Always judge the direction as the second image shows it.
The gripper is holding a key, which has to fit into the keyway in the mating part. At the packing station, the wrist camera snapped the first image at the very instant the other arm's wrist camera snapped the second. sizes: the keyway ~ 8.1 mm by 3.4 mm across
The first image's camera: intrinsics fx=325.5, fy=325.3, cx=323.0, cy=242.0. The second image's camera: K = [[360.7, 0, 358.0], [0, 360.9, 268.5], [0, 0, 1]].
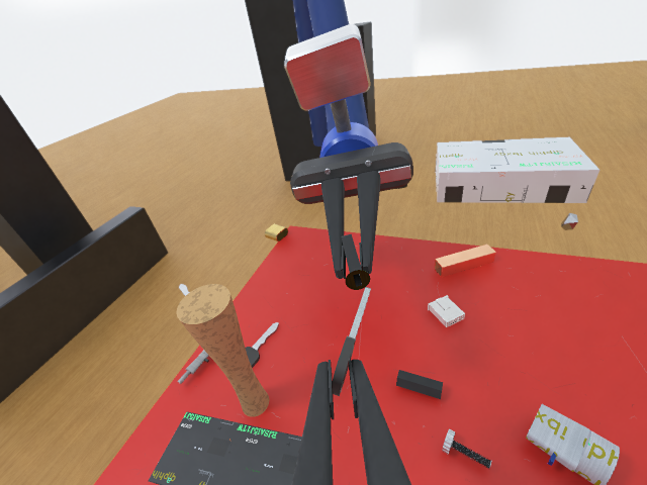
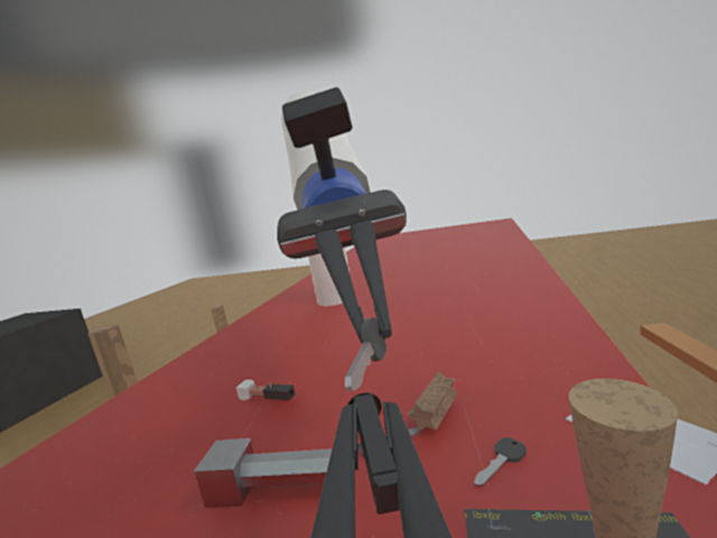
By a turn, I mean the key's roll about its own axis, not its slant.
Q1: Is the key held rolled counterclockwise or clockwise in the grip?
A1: Counterclockwise

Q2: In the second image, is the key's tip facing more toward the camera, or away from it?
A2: Toward
